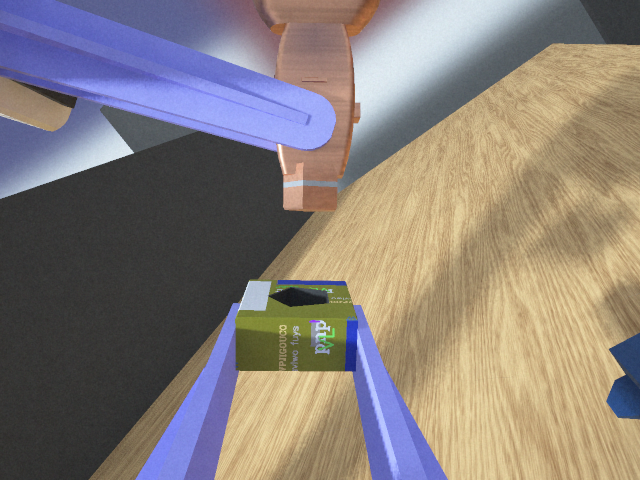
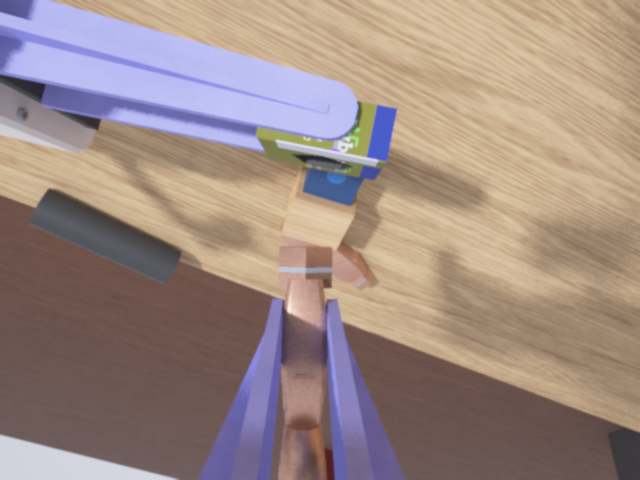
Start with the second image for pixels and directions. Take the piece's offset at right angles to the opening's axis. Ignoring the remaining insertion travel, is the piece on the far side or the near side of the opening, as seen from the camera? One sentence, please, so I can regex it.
It is on the far side.
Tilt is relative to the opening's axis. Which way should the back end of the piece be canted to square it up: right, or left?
It should be canted left.
